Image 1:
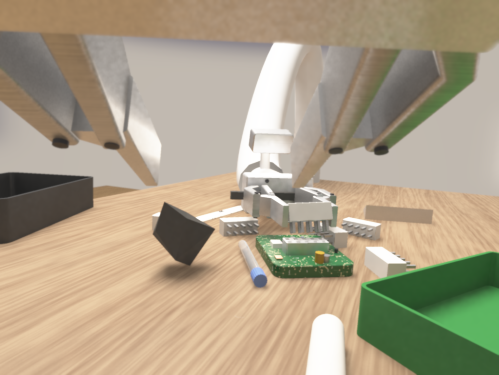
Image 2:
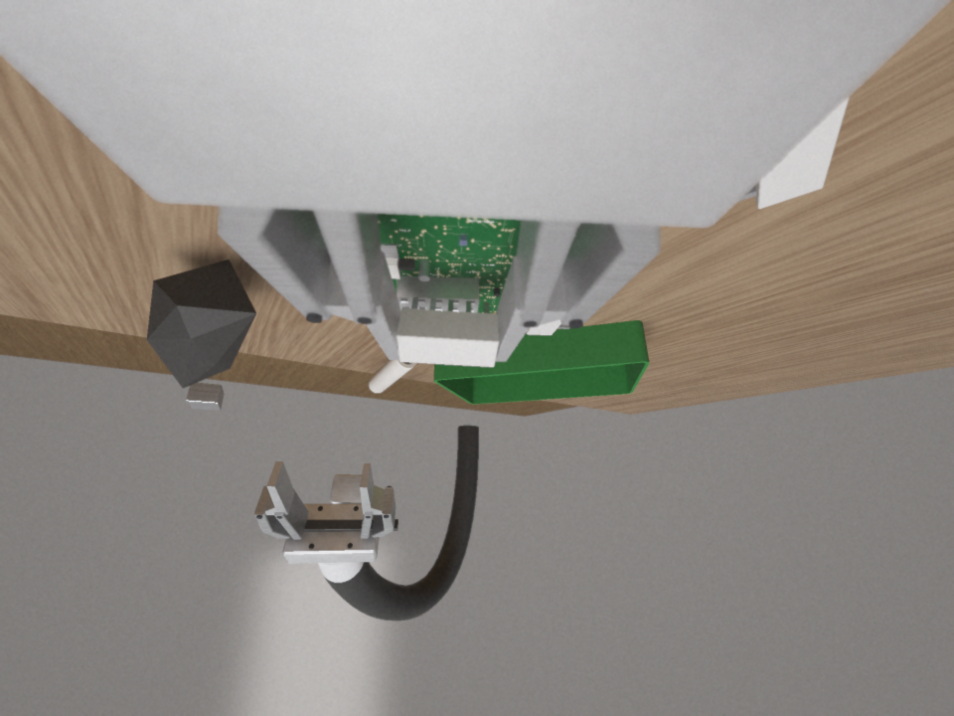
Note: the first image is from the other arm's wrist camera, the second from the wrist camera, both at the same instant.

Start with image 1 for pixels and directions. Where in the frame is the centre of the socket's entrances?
(305, 240)
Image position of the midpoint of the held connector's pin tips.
(309, 232)
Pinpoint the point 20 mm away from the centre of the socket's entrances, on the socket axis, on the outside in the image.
(307, 218)
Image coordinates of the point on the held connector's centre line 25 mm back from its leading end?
(307, 205)
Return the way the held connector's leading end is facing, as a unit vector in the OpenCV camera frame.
[0.06, 0.98, -0.19]
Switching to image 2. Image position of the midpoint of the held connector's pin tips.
(451, 307)
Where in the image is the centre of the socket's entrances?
(438, 305)
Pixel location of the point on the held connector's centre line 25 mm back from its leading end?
(447, 349)
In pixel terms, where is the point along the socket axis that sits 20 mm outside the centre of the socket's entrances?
(437, 344)
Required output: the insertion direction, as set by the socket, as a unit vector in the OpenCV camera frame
[-0.01, -0.95, 0.31]
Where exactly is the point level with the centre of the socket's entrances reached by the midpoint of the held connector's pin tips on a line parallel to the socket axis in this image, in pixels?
(451, 298)
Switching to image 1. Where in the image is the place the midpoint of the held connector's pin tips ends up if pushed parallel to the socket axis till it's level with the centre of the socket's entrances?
(309, 237)
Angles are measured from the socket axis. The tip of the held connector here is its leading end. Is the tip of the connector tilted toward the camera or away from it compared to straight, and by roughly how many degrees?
Toward the camera, 18°
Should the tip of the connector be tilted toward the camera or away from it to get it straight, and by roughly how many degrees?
Away from the camera, 18°
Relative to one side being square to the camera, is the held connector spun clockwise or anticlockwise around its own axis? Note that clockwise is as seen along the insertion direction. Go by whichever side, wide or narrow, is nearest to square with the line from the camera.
anticlockwise
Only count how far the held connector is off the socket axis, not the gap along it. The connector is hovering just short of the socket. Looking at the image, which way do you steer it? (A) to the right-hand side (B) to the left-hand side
B
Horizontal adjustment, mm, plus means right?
-3.0 mm
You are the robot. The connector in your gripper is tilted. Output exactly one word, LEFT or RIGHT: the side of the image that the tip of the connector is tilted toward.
RIGHT
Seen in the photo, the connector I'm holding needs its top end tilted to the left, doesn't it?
No
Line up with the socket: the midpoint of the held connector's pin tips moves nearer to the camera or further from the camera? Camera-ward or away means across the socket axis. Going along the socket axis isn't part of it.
nearer
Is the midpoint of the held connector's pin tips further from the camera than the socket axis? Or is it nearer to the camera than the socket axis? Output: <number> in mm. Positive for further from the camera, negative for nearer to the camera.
9.4
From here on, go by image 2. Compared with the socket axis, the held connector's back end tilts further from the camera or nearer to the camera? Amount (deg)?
nearer, 20°
